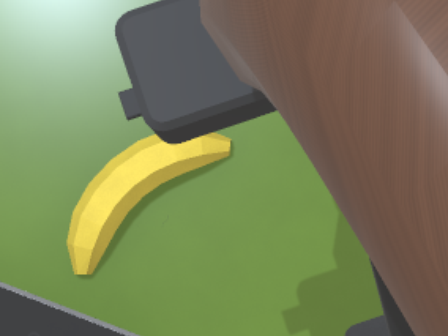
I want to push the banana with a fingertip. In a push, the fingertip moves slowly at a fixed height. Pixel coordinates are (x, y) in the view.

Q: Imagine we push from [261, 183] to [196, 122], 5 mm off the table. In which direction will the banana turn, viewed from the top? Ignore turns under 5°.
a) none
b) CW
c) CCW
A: c
